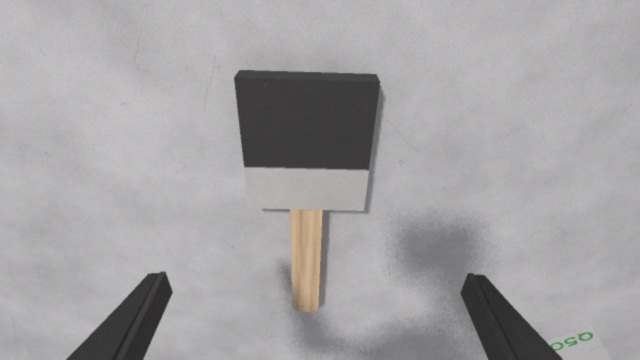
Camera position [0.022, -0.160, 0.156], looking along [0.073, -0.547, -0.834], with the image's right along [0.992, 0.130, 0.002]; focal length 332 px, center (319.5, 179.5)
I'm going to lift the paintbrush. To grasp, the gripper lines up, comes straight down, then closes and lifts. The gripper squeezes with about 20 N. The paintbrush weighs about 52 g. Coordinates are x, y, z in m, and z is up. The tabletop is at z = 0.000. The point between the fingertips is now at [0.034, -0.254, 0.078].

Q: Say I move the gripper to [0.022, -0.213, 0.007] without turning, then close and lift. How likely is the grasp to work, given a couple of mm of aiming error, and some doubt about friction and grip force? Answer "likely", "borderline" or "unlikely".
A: likely

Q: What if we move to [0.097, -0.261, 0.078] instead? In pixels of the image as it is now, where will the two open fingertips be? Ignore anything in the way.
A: [344, 307] and [616, 309]
